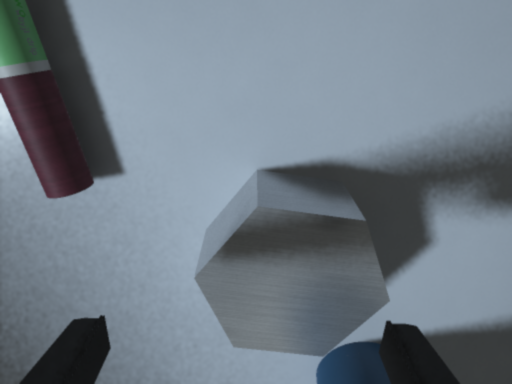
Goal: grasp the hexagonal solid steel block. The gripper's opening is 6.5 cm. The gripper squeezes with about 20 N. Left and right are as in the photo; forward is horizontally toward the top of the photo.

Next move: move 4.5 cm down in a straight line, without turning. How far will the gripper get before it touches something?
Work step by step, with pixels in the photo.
Path of the gripper's tip: (246, 334) to (248, 235)
Height above the table: 6.3 cm to 1.7 cm
After 3.2 cm, a finger hits the hexagonal solid steel block at (351, 246).
Answer: About 3.2 cm
